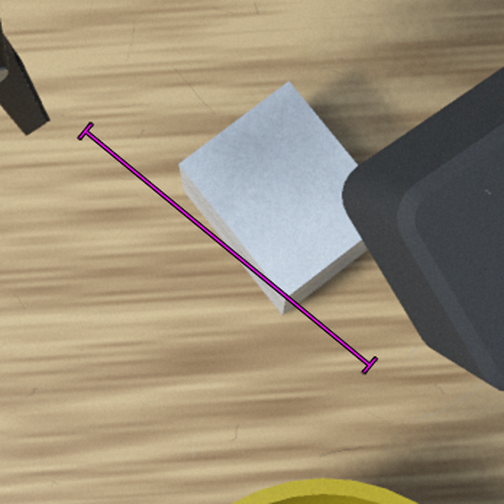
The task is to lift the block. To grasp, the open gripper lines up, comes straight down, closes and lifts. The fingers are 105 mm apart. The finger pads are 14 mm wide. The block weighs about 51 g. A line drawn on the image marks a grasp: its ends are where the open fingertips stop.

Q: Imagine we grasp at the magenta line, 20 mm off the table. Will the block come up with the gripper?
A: No.
